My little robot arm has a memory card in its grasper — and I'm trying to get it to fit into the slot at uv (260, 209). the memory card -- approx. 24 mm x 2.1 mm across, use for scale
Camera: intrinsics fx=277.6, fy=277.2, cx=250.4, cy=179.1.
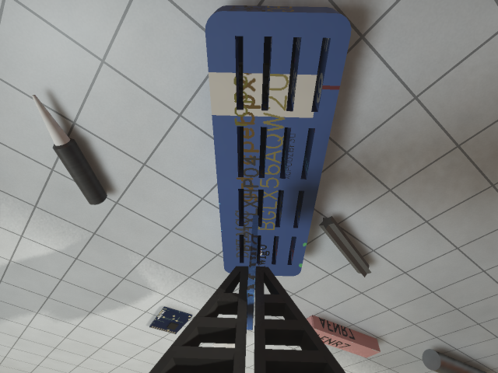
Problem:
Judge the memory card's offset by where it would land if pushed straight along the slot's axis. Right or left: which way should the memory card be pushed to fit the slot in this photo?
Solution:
It should be pushed to the right.
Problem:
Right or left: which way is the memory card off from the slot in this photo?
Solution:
It's off to the left.
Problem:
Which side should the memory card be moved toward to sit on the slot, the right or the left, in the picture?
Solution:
right
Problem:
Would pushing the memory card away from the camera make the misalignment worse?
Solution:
No
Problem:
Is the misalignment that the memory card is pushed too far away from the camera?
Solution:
No
